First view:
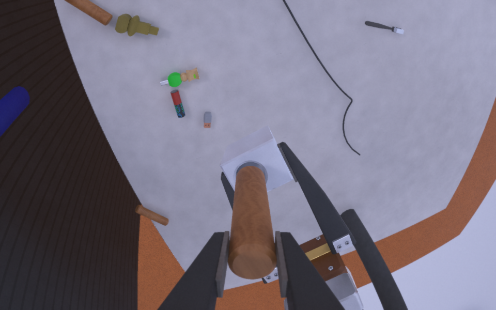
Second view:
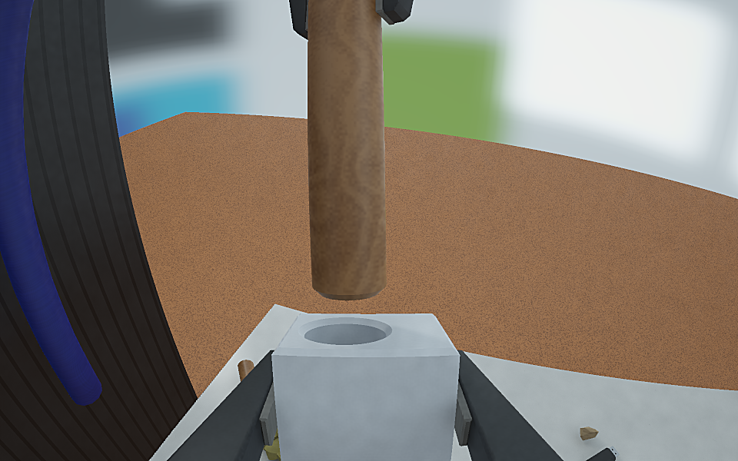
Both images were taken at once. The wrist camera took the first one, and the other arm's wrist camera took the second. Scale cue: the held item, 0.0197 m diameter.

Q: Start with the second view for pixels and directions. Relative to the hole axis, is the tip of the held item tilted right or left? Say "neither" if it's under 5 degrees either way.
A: neither
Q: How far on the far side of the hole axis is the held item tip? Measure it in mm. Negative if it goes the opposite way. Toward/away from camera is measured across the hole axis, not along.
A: +2
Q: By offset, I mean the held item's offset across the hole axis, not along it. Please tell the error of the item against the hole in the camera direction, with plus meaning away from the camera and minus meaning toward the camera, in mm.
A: +2 mm
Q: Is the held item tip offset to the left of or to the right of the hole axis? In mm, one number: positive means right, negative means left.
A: +1
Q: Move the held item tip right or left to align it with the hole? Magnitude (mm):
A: 1 mm left
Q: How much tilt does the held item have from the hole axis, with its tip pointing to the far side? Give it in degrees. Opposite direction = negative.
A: +4
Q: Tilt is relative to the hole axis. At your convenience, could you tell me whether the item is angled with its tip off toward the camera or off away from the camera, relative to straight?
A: Away
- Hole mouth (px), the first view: (250, 177)
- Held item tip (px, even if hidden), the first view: (250, 178)
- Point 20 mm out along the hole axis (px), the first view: (250, 187)
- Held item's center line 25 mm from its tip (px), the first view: (250, 194)
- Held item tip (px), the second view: (349, 292)
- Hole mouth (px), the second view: (345, 329)
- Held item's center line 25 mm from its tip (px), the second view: (347, 197)
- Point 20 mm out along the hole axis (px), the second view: (344, 254)
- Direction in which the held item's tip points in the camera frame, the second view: [0.02, 0.99, 0.12]
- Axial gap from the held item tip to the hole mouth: 10 mm
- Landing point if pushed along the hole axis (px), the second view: (349, 327)
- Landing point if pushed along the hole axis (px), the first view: (250, 173)
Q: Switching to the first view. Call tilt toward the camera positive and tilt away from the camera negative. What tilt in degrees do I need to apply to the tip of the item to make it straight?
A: -4°
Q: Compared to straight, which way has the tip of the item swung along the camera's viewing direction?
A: Toward the camera
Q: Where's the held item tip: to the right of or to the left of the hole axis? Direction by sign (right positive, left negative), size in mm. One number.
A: 0
